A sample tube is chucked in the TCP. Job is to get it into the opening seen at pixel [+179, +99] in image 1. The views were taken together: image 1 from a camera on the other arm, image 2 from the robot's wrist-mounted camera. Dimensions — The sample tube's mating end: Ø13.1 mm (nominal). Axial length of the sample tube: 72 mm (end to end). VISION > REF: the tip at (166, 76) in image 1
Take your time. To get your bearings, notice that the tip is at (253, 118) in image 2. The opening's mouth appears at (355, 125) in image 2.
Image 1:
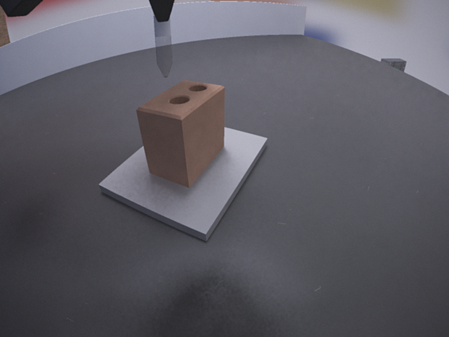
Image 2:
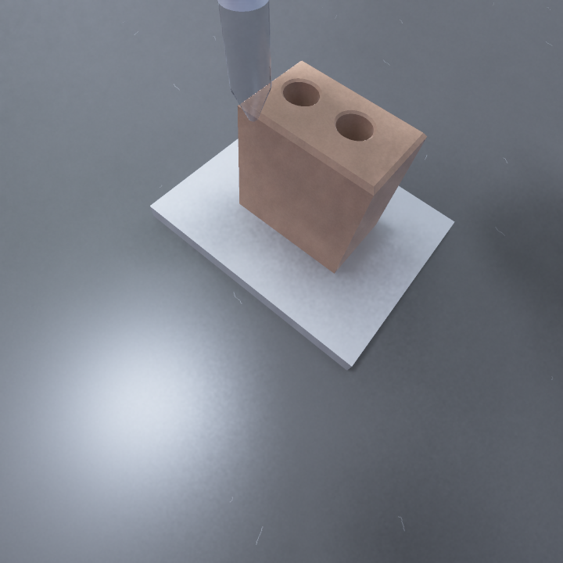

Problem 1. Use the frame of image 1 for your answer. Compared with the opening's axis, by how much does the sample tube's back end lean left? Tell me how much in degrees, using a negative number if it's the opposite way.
-1

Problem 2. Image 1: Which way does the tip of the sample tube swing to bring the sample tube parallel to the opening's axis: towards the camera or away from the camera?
away

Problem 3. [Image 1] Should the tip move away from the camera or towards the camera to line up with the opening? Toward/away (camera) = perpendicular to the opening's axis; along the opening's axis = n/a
towards

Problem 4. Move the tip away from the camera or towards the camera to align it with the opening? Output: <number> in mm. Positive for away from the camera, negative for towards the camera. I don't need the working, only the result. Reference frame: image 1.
-38
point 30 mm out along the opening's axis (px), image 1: (176, 59)
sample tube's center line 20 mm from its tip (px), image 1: (164, 54)
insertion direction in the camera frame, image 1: [-0.01, 0.76, 0.65]
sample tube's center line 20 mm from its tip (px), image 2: (248, 59)
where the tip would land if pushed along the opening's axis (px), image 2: (253, 132)
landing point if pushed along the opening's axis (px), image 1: (166, 83)
